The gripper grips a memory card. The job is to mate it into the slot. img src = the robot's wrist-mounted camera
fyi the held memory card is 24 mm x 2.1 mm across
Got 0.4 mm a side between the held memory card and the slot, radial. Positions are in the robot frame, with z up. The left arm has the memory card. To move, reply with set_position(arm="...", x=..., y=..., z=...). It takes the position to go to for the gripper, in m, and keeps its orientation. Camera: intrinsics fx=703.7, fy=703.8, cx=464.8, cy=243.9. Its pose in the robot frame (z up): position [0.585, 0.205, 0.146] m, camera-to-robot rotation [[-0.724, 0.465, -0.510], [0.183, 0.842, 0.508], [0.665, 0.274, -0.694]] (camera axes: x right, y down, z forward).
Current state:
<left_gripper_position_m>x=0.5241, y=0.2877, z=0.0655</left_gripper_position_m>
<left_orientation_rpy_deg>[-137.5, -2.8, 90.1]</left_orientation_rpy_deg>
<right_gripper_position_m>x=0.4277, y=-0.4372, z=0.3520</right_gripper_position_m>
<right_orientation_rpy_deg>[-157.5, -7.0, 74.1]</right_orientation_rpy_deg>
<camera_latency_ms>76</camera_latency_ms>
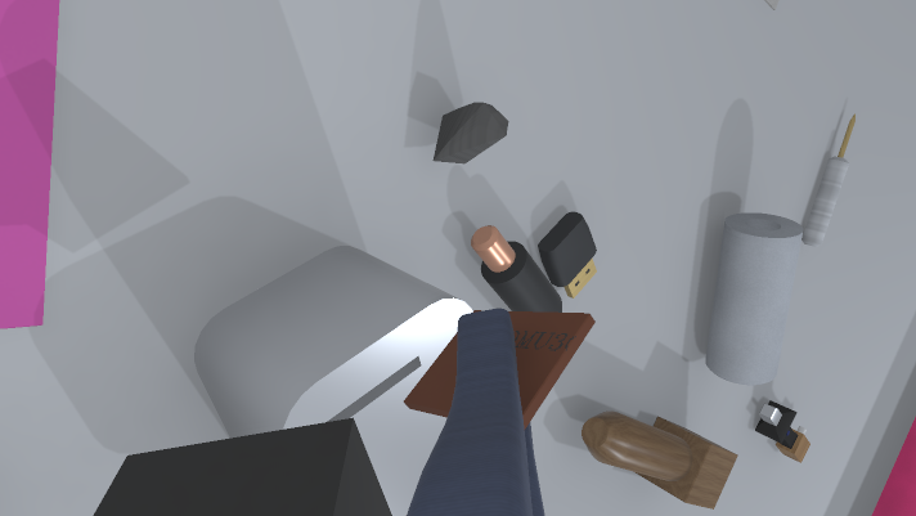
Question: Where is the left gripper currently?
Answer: x=0.5241, y=0.2877, z=0.0655
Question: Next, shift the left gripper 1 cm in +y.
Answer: set_position(arm="left", x=0.5241, y=0.2977, z=0.0655)
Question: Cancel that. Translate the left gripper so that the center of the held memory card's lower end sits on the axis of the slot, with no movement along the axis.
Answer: set_position(arm="left", x=0.5350, y=0.2956, z=0.0655)
